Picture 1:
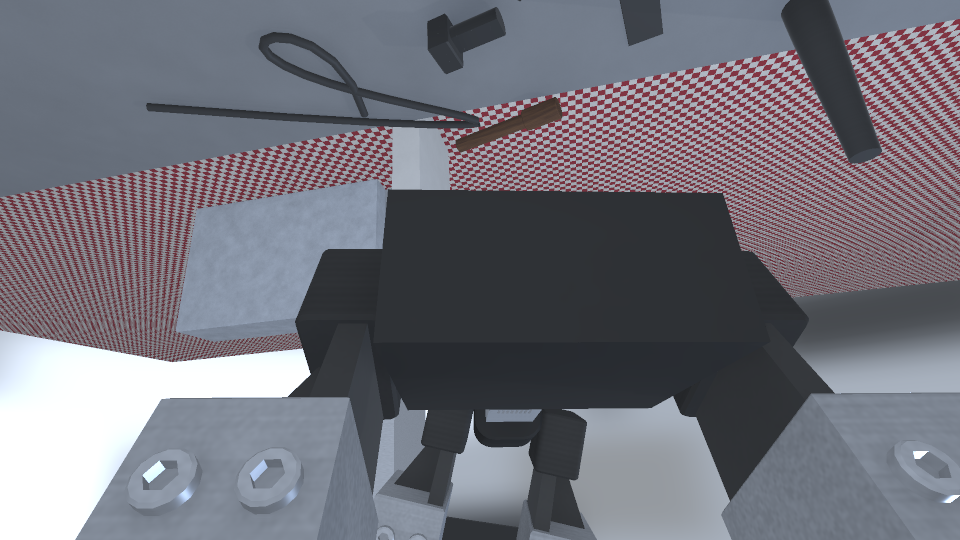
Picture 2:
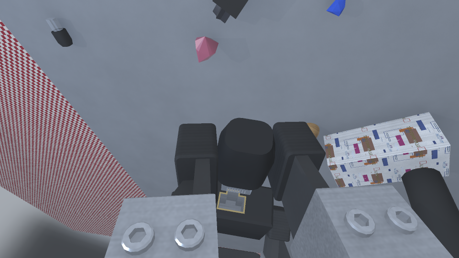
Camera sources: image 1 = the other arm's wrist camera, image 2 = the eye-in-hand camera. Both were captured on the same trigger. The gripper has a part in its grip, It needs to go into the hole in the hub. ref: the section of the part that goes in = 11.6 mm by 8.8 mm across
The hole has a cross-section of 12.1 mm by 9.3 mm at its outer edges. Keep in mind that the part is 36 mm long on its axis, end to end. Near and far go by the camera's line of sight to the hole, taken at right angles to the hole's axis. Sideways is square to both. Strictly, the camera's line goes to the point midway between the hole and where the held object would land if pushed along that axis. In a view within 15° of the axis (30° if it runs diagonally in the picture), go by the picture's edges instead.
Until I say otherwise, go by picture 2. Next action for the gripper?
It's lined up and straight, so push it straight in.
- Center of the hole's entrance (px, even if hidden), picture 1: [528, 365]
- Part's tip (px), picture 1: [514, 394]
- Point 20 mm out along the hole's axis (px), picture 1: [516, 391]
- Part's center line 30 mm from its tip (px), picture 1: [503, 419]
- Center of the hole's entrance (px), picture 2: [231, 202]
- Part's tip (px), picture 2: [236, 184]
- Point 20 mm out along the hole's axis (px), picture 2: [235, 187]
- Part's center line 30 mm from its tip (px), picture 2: [246, 146]
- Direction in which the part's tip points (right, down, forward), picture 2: [-0.07, 0.58, 0.81]
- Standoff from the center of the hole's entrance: 23 mm
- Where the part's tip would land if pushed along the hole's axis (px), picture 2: [231, 202]
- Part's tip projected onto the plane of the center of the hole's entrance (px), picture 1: [528, 365]
